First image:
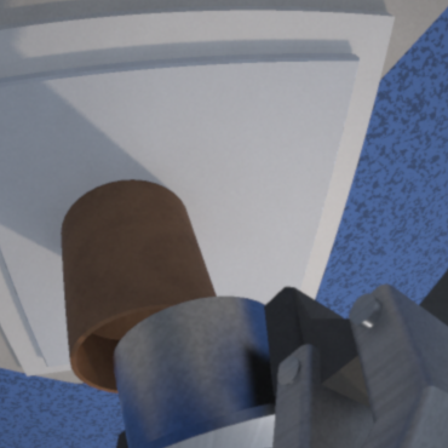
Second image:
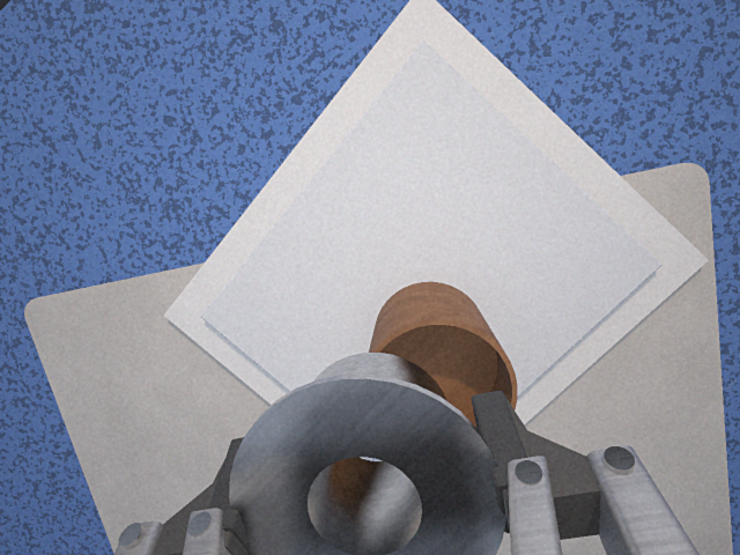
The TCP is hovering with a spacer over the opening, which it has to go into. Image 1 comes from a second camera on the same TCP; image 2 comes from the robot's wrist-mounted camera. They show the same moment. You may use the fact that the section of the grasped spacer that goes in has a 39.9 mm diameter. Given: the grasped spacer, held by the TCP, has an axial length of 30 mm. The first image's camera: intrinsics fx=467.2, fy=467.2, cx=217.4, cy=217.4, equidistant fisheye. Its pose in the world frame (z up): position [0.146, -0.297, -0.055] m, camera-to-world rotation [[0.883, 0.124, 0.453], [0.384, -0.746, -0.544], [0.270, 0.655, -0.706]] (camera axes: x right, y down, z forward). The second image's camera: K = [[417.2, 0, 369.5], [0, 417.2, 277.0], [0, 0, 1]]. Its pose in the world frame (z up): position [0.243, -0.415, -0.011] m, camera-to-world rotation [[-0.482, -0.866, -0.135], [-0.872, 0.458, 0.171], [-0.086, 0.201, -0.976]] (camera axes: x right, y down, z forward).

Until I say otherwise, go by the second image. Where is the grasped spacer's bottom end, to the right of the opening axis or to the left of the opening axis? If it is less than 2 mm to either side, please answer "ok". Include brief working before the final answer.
Leading end at [375, 423], opening at [438, 393]
Gap along the axis ≈ 9.9 mm
Pushed straight in, it lands at [378, 405]
Its miss has a component of 60.3 px to the left
Scale that way ≈ 3.53 px/mm
Offset = 60.3 / 3.53 = 17.1 mm
Answer: Left
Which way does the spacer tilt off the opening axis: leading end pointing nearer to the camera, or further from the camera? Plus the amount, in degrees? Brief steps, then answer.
If it were straight, the spacer would be seen about 31° from end-on
It's seen about 31° from end-on
Its rear end leans 31 - 31 = 0°
Answer: 0°
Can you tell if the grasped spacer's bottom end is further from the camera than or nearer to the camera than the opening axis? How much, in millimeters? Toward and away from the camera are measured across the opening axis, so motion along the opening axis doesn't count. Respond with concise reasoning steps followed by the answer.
The second image: leading end at [375, 423], opening at [438, 393]
The first image: leading end at [198, 350], opening at [151, 355]
Let g be the gap along the axis, d the offset away from the second image's camera, and s the offset to the right in the second image
s ≈ -17.1 mm
In the second image it looks 5.7 mm out along the axis: 0.46 g + 0.88 d + 0.13 s = 5.7
In the first image it looks 1.3 mm out along the axis: 0.86 g - 0.4 d + 0.32 s = 1.3
Solving: g = 9.7 mm, d = 3.9 mm
Answer: 3.9 mm further
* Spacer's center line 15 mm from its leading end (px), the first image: [215, 407]
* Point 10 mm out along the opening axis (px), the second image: [441, 411]
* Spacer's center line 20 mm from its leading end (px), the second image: [368, 473]
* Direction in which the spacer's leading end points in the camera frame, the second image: [0.09, -0.20, 0.98]
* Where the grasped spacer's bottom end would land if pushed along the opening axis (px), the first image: [188, 317]
